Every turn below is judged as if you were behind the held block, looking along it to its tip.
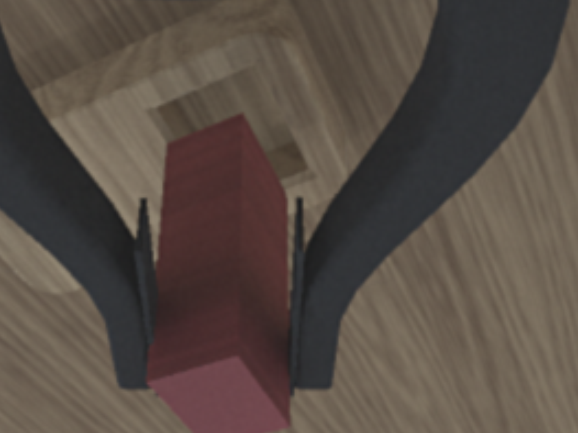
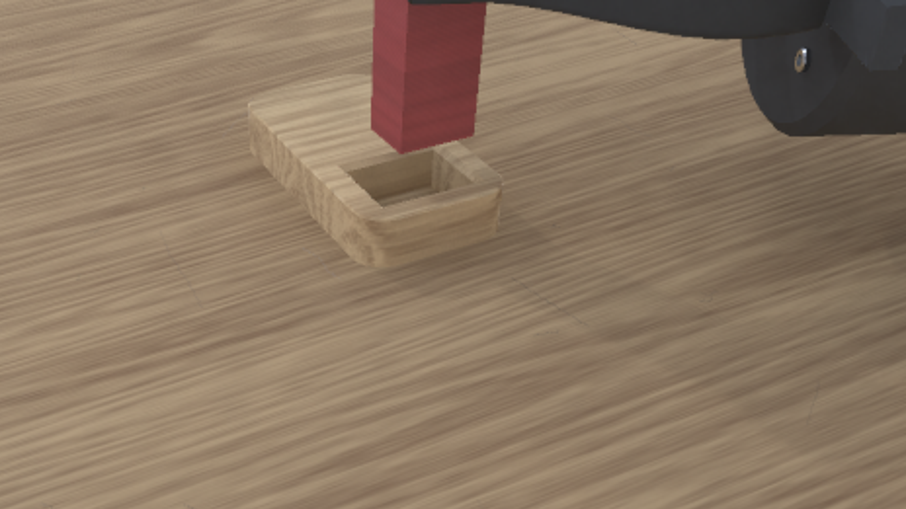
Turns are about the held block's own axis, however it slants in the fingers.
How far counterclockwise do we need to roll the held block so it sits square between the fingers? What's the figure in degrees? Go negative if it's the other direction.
-25

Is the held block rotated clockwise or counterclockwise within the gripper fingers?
Counterclockwise
